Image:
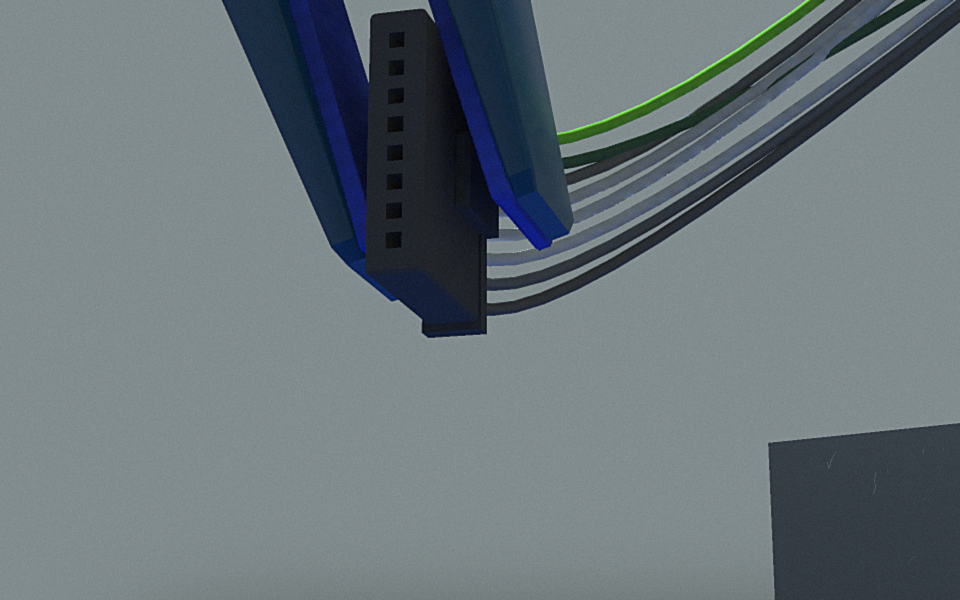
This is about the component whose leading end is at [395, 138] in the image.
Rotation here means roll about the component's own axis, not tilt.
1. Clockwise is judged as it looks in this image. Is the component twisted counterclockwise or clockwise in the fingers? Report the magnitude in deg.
Clockwise, 17.3°
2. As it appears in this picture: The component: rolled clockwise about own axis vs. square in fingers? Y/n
Yes
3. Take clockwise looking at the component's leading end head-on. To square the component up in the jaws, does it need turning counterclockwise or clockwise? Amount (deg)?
Counterclockwise, 17.3°
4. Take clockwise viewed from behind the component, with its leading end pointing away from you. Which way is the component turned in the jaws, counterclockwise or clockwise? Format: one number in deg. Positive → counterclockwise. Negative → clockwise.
17.3
